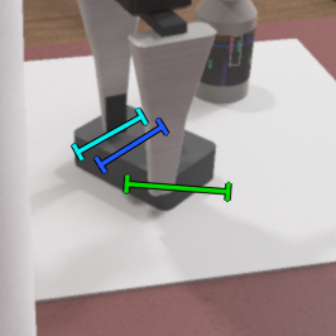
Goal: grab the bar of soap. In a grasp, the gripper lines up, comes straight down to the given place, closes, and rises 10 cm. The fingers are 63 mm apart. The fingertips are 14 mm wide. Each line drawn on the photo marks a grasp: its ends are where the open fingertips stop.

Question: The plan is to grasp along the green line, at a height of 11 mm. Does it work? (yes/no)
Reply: no
